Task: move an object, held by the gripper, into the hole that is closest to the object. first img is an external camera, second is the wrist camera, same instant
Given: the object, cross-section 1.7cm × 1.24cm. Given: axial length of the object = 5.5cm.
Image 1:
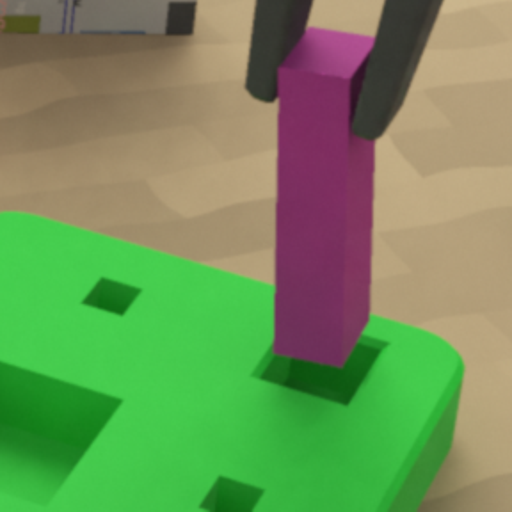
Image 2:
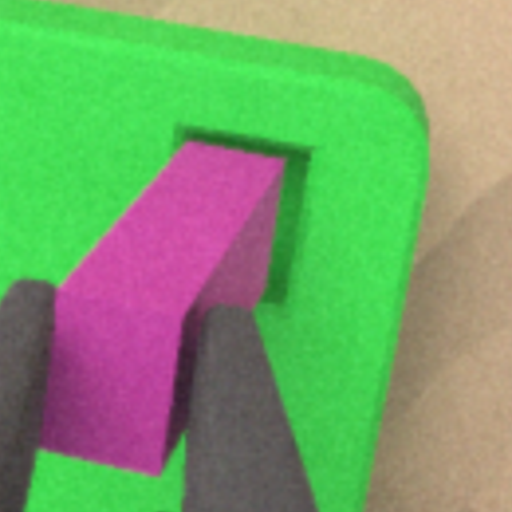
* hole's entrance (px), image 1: (321, 359)
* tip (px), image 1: (321, 336)
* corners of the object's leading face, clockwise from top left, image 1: (302, 307), (369, 320), (341, 367), (273, 353)
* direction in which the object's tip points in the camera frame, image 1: [0.03, 0.93, 0.37]
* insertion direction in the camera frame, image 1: [-0.07, 0.91, 0.41]
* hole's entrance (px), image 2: (234, 222)
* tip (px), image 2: (226, 215)
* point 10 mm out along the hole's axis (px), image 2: (226, 247)
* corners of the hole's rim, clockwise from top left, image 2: (183, 132), (311, 155), (284, 309), (159, 286)
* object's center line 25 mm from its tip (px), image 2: (180, 280)
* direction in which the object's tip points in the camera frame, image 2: [0.21, -0.26, 0.94]
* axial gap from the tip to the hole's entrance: 3.3 mm
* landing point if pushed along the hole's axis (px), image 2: (229, 207)
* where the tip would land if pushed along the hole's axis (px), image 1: (319, 352)

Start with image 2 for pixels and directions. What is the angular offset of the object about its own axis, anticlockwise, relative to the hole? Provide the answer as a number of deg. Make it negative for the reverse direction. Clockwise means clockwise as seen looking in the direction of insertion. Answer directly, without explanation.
1

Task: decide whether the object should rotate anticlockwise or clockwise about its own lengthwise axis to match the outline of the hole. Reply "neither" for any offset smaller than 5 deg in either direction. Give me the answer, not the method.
neither

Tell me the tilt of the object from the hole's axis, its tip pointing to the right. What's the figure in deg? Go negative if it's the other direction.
6

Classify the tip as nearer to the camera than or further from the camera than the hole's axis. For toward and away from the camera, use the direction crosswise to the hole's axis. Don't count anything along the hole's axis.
nearer

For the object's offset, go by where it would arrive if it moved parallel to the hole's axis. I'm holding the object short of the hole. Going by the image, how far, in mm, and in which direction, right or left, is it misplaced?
1.2 mm, left

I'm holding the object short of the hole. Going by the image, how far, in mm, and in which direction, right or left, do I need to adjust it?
1.2 mm, right
